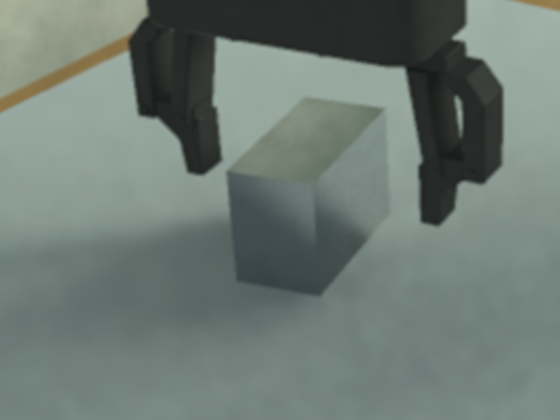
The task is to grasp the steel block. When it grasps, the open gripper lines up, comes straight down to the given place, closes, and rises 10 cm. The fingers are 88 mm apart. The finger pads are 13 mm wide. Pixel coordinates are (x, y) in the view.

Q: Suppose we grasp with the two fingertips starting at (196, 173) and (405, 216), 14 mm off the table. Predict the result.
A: It's held firmly, and lifts cleanly.
